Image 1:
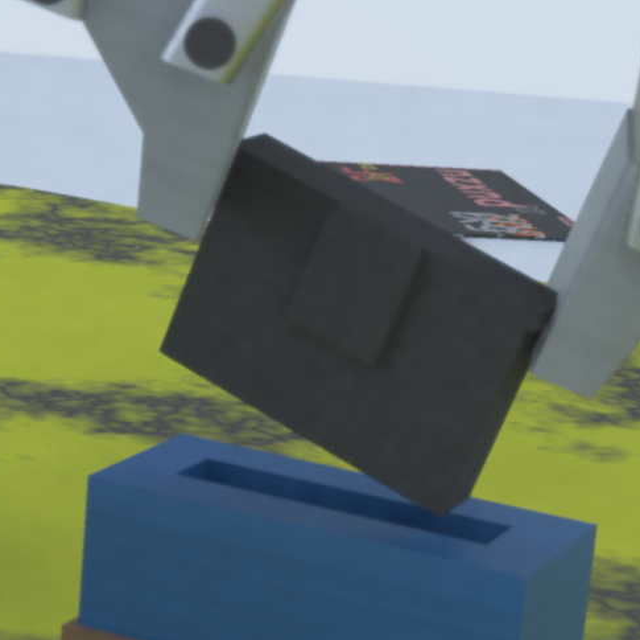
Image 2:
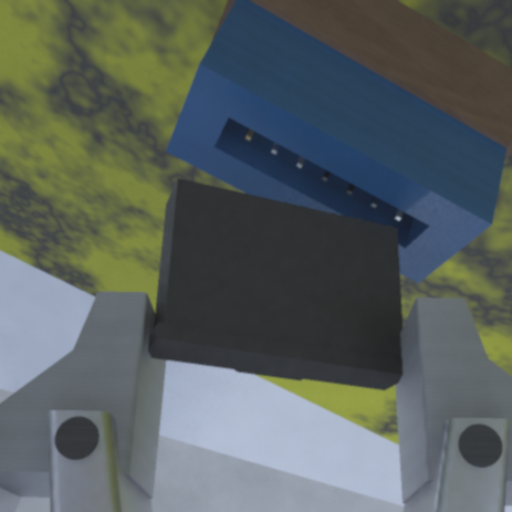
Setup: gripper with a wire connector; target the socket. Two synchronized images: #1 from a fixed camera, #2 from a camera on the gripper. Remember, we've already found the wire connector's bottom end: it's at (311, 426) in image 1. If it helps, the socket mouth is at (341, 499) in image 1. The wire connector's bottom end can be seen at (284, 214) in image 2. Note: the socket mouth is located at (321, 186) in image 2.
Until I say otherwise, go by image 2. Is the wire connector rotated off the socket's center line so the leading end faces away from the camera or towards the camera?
towards
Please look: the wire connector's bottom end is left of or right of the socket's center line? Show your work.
Leading end at (284, 214), socket at (321, 186)
Gap along the axis ≈ 6.9 mm
Pushed straight in, it lands at (298, 179)
Its miss has a component of 24.1 px left
Scale that way ≈ 6.86 px/mm
Offset = 24.1 / 6.86 = 3.5 mm
=> left
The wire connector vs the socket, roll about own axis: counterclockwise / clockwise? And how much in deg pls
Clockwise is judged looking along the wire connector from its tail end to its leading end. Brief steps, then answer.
Across its leading end, its midline runs from (171, 189) to (385, 237)
Matched to the socket, that would run from (171, 190) to (386, 236)
So it's rolled about 1° clockwise
=> clockwise, 1°
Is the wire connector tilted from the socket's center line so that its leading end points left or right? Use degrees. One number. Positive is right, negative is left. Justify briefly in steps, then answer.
Leading end at (284, 214)
20 mm back along its center line: (282, 348)
If it were straight, that would be at (237, 332)
The difference has a component of 47.9 px right
At about 7.82 px/mm, that's 47.9 / 7.82 = 6.1 mm
Its tail end leans asin(6.1 / 20) = 18° that way, so its leading end points left
=> -18
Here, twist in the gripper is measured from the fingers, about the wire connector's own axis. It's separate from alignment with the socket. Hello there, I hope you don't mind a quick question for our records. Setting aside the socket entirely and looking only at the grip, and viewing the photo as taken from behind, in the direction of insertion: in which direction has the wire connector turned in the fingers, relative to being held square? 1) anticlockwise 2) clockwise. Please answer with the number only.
2
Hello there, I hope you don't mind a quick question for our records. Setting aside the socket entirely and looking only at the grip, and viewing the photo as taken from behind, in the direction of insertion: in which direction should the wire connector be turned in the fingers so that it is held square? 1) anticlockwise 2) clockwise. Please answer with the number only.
1
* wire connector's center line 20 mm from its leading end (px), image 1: (387, 243)
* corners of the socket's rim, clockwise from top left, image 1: (174, 474), (207, 458), (513, 526), (486, 545)
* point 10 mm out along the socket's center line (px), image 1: (350, 399)
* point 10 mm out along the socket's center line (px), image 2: (302, 238)
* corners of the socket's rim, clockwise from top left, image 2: (228, 117), (430, 225), (405, 248), (214, 147)
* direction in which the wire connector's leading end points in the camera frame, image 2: [0.02, -0.91, 0.41]
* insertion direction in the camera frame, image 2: [0.30, -0.80, 0.51]
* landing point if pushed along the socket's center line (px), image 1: (304, 495)
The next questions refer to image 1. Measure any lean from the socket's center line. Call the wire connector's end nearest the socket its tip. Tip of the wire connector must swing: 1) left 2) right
2
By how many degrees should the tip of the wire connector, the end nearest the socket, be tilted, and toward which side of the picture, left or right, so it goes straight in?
16° to the right
